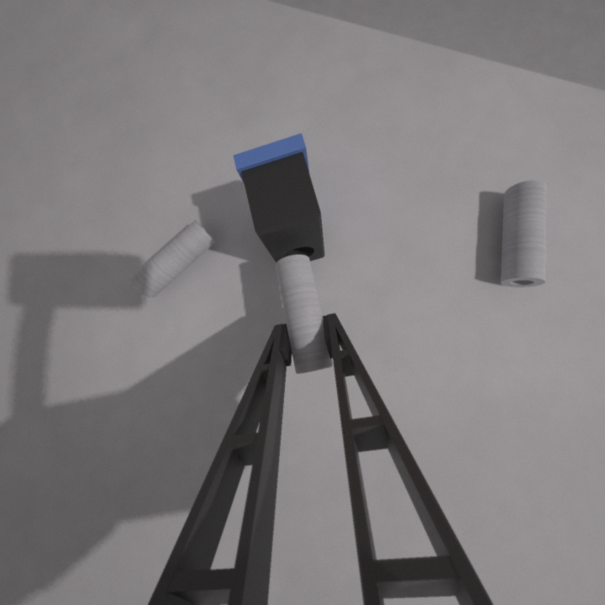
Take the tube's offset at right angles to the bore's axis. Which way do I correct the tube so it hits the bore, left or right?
right
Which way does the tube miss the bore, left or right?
left
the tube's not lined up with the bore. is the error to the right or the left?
to the left
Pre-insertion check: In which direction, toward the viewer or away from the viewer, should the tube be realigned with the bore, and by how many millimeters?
Away from the viewer, 10.3 mm
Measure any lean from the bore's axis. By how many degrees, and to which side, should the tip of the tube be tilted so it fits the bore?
3° to the left
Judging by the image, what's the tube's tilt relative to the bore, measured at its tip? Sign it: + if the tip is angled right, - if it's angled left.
3°
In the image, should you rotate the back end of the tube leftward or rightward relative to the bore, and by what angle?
Rightward, 3°
